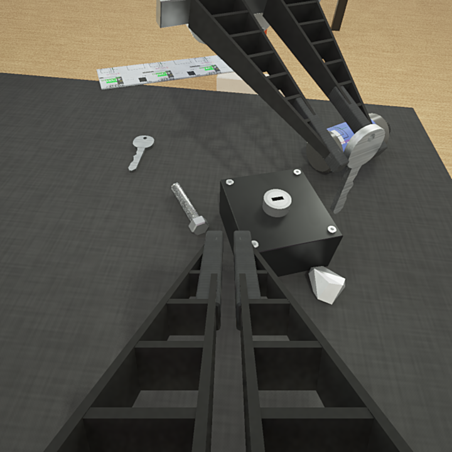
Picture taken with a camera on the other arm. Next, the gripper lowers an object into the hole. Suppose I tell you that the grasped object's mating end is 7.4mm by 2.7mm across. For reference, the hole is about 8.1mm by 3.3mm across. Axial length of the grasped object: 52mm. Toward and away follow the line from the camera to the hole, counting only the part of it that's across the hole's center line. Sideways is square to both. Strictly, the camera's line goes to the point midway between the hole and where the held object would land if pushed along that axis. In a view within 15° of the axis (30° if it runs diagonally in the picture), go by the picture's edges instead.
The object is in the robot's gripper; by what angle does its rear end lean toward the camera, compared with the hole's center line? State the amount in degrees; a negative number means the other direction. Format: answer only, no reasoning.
0
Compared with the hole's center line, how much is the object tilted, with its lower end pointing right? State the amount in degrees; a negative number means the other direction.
0
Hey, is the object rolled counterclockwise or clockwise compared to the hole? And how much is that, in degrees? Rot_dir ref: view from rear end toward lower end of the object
Unclear from this view: probably between 3 degrees counterclockwise and 32 degrees counterclockwise. I'd look again from closer, or from another side.
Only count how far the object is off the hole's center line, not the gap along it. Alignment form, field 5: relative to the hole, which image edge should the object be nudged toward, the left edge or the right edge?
Left edge
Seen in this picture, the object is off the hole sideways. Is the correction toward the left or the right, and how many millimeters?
Toward the left, 33.9 mm
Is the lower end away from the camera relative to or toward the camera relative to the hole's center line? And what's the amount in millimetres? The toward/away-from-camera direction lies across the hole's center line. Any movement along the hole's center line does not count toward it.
Toward, 20.1 mm
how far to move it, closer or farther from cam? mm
farther, 20.1 mm
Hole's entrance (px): (277, 198)
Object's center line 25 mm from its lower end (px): (350, 176)
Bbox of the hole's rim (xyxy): [270, 196, 284, 201]
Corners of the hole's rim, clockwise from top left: (270, 197), (282, 196), (284, 199), (272, 201)
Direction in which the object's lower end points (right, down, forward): [-0.04, 0.65, 0.76]
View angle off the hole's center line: 46 degrees
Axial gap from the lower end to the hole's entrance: 21.9 mm
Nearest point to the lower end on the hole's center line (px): (283, 172)
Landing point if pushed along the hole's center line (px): (324, 237)
